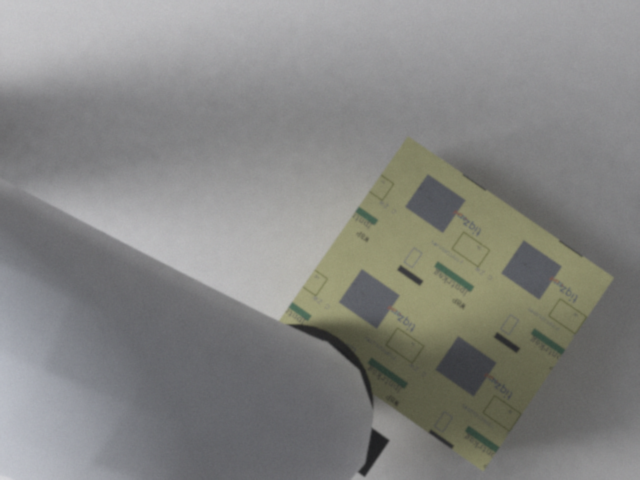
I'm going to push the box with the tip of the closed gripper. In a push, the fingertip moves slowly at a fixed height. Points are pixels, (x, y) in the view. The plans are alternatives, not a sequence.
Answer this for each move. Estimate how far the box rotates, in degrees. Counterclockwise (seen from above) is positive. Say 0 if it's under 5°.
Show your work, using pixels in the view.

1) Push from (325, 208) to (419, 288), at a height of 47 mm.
Center of mass: (435, 302)
The line of the push goes through the center of mass.
That leaves almost no lever to turn it.
Answer: 0

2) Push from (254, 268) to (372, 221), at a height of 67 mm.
Center of mass: (435, 302)
Looking along the push, its line passes 55 mm left of the center of mass.
Pushing on the left turns it clockwise.
Answer: -14

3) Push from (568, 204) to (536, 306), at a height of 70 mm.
Center of mass: (435, 302)
Looking along the push, its line passes 50 mm left of the center of mass.
Pushing on the left turns it clockwise.
Answer: -20

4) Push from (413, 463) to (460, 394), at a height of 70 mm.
Center of mass: (435, 302)
Looking along the push, its line passes 37 mm right of the center of mass.
Pushing on the right turns it counterclockwise.
Answer: 11

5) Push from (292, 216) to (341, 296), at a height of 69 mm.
Center of mass: (435, 302)
Looking along the push, its line passes 45 mm right of the center of mass.
Pushing on the right turns it counterclockwise.
Answer: 12
